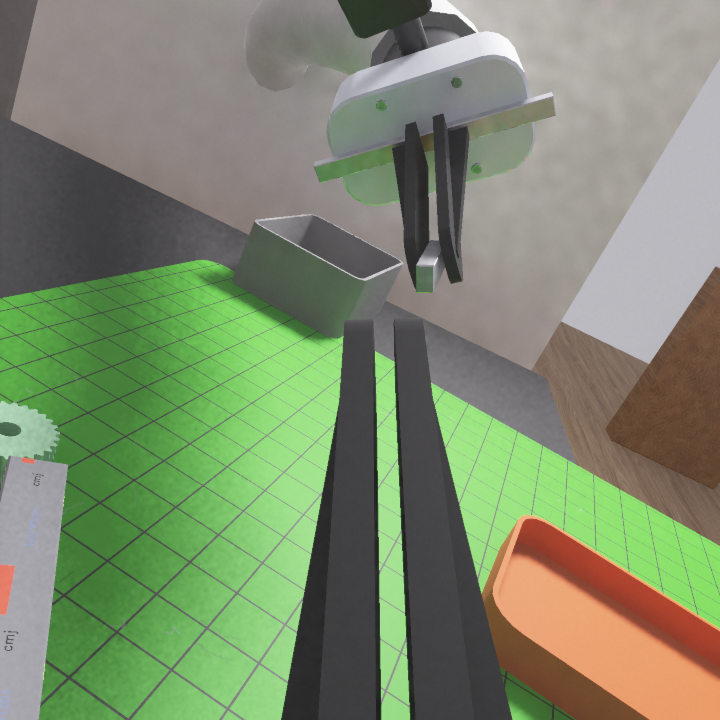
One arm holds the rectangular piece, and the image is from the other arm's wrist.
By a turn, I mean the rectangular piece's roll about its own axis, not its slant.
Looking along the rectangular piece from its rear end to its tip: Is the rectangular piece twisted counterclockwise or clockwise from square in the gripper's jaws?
counterclockwise
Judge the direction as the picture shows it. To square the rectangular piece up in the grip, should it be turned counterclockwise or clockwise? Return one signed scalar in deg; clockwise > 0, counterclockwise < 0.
-15
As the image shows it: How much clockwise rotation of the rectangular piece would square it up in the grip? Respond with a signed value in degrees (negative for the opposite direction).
-15
